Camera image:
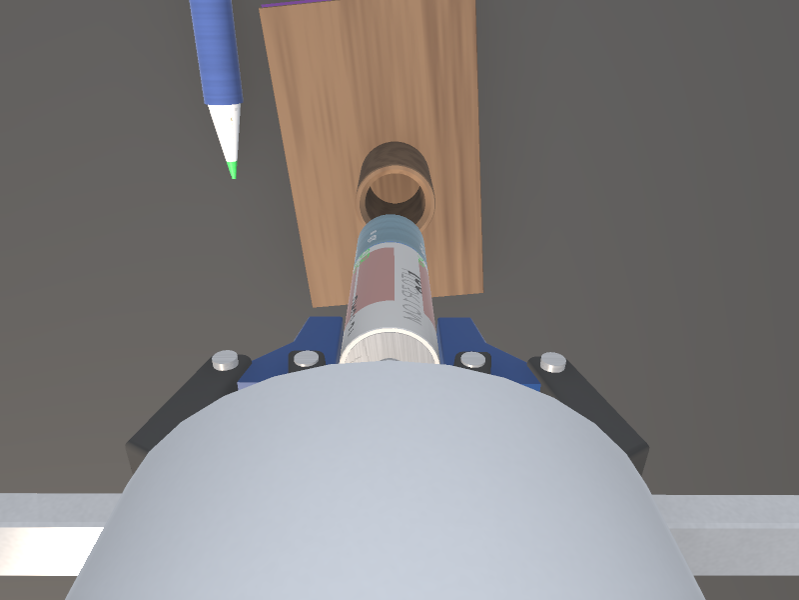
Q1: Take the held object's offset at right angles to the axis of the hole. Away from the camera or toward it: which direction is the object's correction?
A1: Toward the camera.

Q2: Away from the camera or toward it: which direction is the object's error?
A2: Away from the camera.

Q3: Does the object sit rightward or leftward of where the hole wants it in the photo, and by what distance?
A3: Leftward, 1.6 mm
